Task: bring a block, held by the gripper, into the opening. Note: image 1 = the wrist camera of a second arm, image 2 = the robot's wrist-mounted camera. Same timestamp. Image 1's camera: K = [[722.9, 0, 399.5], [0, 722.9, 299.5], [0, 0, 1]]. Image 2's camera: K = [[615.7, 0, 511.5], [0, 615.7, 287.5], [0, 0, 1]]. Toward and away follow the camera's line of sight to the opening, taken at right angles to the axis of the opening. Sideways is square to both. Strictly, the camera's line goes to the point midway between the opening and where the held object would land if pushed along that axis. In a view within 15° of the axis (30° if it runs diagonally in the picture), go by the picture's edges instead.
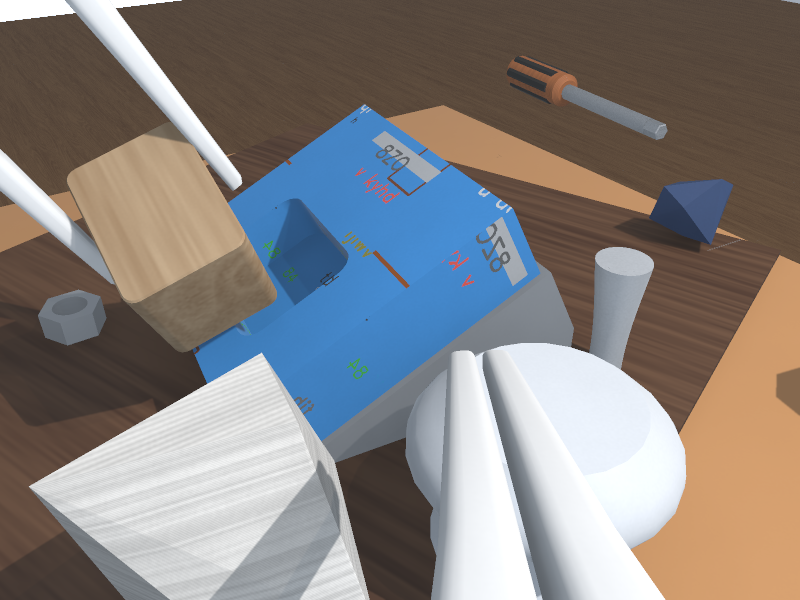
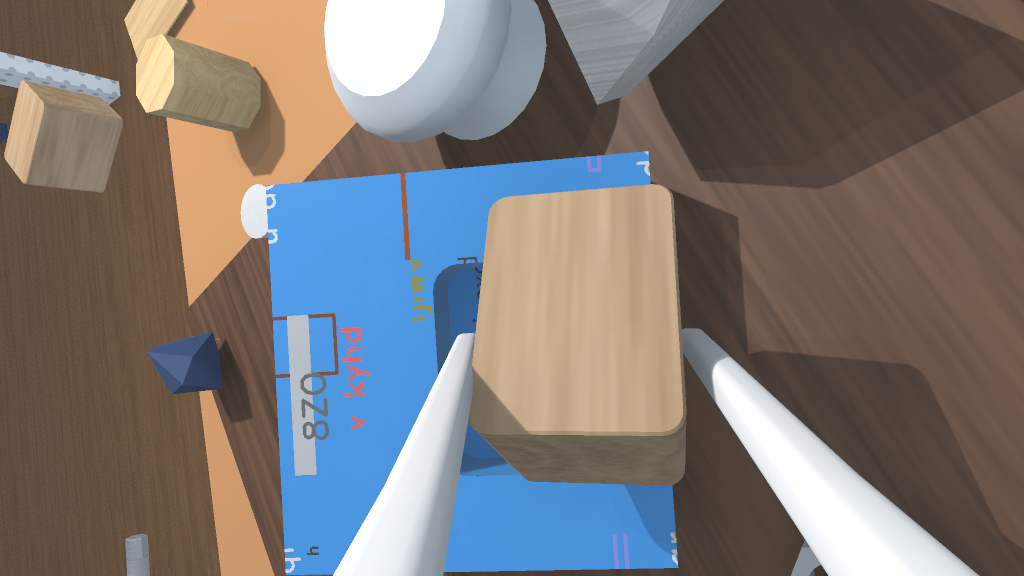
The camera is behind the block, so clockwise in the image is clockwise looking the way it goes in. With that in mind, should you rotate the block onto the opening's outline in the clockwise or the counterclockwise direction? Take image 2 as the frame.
Rotate it in the counterclockwise direction.
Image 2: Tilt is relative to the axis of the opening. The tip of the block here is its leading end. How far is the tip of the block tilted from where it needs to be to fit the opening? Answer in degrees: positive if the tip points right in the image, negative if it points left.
+8°
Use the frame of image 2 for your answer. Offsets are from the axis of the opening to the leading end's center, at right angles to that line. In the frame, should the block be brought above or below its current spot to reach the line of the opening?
Above
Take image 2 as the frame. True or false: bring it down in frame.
False
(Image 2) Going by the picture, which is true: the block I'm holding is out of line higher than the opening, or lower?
lower
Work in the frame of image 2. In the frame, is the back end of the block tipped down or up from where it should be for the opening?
up
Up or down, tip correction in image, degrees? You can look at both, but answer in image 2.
Up 27°
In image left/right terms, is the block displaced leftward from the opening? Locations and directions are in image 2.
No
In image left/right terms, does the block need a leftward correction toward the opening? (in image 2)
Yes
